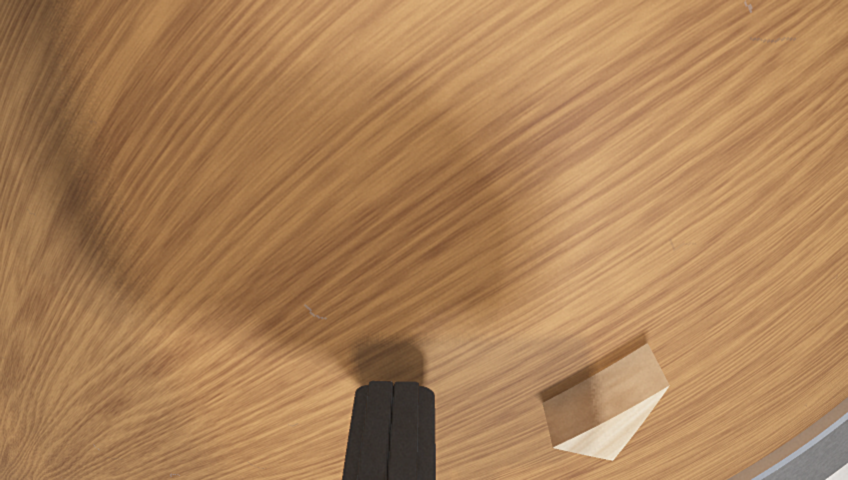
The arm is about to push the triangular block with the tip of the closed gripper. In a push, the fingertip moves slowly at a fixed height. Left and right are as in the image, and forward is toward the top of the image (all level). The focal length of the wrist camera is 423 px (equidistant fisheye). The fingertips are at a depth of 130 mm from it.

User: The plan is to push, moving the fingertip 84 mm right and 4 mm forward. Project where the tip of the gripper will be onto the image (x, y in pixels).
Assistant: (641, 385)

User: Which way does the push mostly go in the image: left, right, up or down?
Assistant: right

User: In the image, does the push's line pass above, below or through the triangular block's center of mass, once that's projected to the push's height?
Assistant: Above it

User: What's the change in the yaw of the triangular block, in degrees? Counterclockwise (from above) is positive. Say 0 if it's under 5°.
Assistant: -28
